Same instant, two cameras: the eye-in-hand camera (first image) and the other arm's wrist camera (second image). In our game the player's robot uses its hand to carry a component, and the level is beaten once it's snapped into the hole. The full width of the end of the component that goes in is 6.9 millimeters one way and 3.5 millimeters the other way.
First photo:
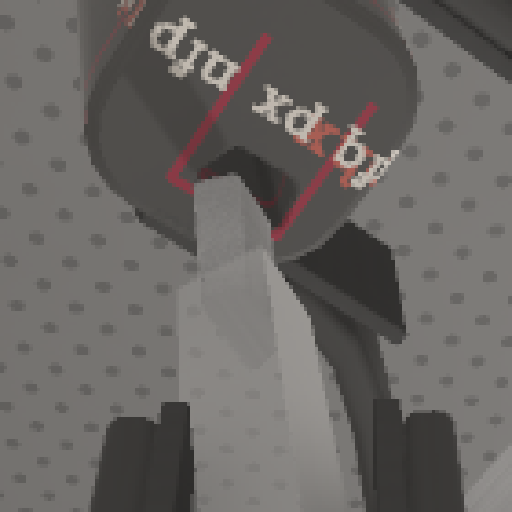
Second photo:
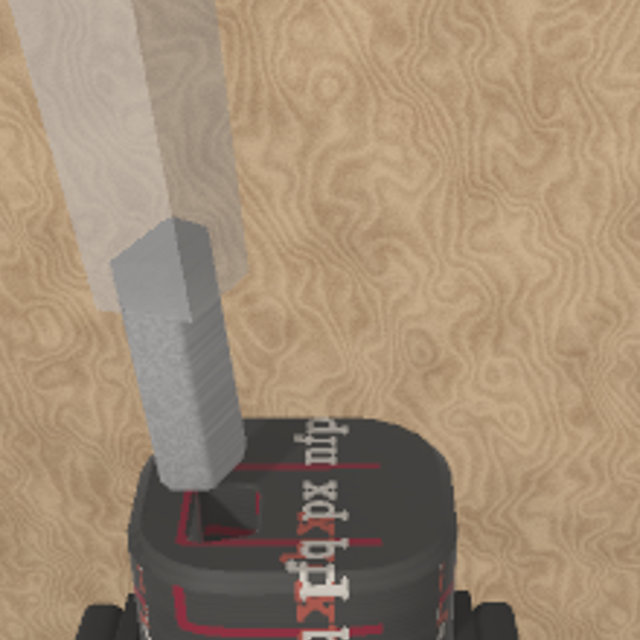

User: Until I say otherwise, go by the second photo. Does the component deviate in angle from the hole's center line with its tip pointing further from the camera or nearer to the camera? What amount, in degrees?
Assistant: 0°
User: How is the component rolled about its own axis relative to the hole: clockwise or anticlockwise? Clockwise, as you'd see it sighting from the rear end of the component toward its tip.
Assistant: Clockwise
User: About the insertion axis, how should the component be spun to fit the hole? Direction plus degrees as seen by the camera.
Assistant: CCW 26°
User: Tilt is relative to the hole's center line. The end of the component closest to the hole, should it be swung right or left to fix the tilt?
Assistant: It should be swung left.
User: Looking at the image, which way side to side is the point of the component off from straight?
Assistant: Right
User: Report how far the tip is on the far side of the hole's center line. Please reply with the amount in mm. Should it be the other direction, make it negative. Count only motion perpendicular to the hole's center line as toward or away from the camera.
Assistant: +1.3
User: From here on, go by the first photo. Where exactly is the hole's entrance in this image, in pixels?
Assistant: (250, 186)
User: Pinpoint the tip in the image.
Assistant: (234, 204)
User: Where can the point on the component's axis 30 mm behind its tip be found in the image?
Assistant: (262, 469)
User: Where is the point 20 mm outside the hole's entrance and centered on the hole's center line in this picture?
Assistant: (281, 326)
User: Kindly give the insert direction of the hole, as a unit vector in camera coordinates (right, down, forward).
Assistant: [-0.16, -0.67, 0.73]
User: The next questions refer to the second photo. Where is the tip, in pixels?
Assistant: (209, 469)
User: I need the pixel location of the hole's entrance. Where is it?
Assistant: (225, 509)
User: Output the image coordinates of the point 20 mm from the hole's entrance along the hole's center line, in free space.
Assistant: (200, 207)
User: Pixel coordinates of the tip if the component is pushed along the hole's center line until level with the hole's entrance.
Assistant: (212, 499)
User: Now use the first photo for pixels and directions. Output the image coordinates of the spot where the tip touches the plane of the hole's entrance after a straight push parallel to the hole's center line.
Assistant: (231, 189)
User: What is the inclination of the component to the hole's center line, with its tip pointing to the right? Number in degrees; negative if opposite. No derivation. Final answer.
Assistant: +3
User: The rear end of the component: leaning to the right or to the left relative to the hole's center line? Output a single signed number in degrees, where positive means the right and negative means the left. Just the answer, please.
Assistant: -3
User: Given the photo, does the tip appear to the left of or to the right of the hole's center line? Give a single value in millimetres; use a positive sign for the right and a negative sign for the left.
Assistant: -1.5
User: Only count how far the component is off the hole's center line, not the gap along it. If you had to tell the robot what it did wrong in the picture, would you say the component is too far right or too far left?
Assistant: I'd say it's too far left.
